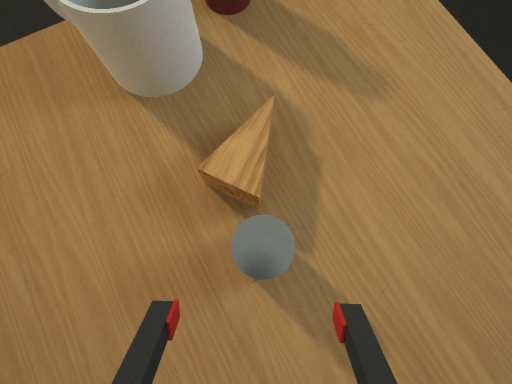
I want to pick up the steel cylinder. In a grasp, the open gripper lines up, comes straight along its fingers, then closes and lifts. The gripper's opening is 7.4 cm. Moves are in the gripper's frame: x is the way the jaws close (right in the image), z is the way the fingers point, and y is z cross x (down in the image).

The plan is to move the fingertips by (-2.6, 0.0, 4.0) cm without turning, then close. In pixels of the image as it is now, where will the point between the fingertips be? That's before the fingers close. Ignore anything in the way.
(213, 261)

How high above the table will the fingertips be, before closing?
3.7 cm

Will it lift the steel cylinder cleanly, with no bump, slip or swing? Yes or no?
No

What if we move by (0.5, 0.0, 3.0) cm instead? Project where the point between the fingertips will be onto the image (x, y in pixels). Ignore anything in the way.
(266, 272)
